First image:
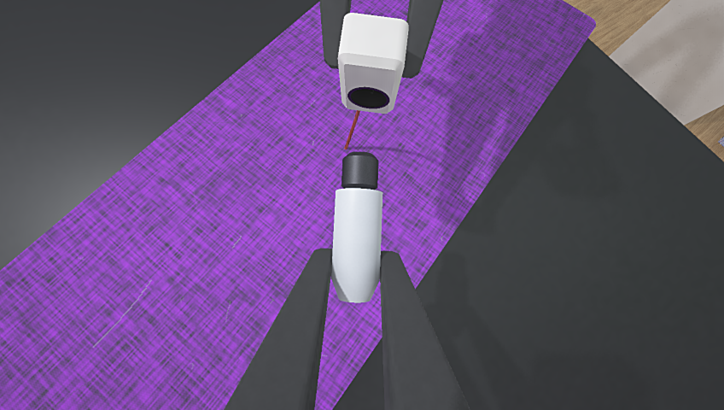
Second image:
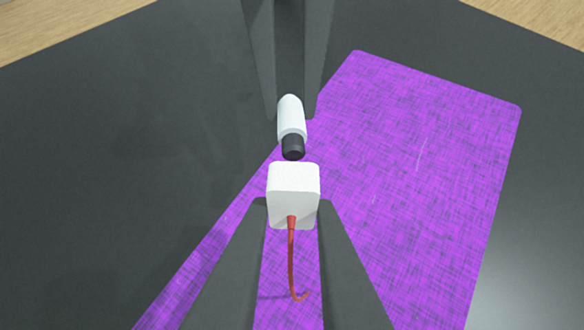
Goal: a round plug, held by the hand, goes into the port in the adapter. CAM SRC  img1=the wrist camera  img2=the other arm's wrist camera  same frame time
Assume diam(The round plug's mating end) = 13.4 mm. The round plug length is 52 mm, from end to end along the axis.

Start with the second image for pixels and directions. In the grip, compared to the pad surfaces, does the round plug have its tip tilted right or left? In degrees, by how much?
0°
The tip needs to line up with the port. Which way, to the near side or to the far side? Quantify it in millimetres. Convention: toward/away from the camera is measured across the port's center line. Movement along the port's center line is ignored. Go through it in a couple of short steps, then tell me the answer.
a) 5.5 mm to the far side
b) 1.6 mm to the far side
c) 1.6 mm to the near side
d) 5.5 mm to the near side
The second image: tip at [293, 156], port at [292, 187]
The first image: tip at [360, 155], port at [368, 98]
Let g be the gap along the axis, d the offset away from the second image's camera, and s the offset to the right in the second image
s ≈ 0.1 mm
In the second image it looks 17.3 mm out along the axis: 0.83 g - 0.55 d = 17.3
In the first image it looks 20.0 mm out along the axis: 0.88 g + 0.47 d + 0.01 s = 20.0
Solving: g = 21.9 mm, d = 1.6 mm
So: c
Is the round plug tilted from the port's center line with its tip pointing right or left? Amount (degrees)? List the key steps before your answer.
Tip at [293, 156]
50 mm back along its center line: [289, 103]
If it were straight, that would be at [295, 100]
The difference has a component of 6.3 px left
At about 1.46 px/mm, that's 6.3 / 1.46 = 4.3 mm
Its back end leans asin(4.3 / 50) = 5° that way, so its tip points right
So: 5° right
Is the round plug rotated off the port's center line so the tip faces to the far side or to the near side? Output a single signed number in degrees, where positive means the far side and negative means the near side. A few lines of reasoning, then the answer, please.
Tip at [293, 156]
50 mm back along its center line: [289, 103]
If it were straight, that would be at [295, 100]
The difference has a component of 3.0 px to the far side
At about 1.2 px/mm, that's 3.0 / 1.2 = 2.5 mm
Its back end leans asin(2.5 / 50) = 3° that way, so its tip points to the near side
So: -3
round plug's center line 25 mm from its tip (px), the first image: [357, 222]
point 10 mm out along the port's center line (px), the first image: [365, 123]
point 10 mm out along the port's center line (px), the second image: [293, 171]
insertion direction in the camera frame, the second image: [-0.03, 0.78, -0.62]
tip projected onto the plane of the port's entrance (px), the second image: [292, 189]
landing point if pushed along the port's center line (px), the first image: [368, 100]
